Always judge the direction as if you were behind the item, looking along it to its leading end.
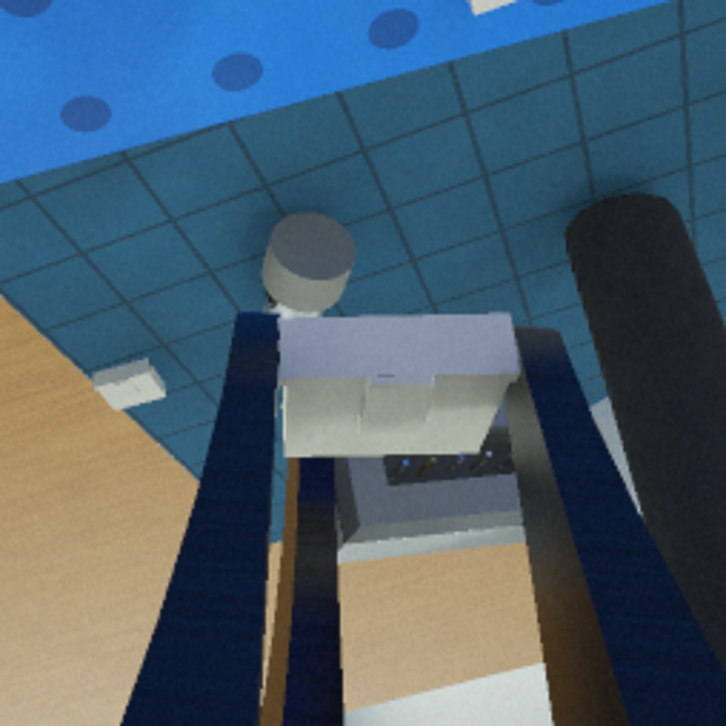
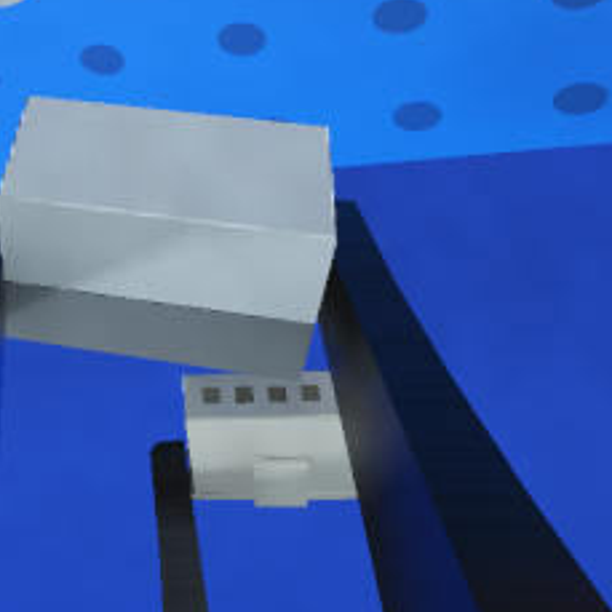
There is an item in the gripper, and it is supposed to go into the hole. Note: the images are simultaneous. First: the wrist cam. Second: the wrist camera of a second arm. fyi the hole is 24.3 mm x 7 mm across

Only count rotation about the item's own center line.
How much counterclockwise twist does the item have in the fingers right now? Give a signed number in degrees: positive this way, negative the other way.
5
